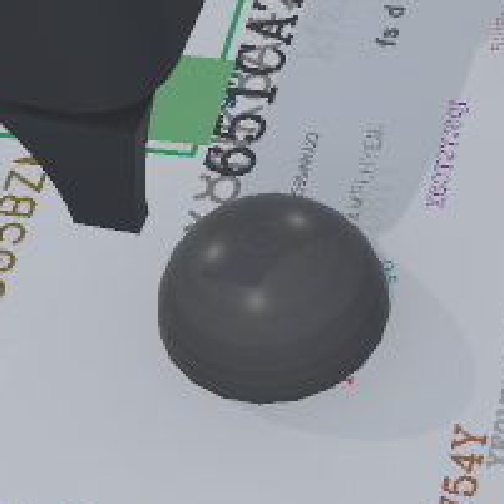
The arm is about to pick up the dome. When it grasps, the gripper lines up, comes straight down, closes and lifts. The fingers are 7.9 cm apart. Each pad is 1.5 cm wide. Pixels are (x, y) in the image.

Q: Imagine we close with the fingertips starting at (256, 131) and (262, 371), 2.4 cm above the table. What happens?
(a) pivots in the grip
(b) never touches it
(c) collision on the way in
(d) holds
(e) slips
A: e
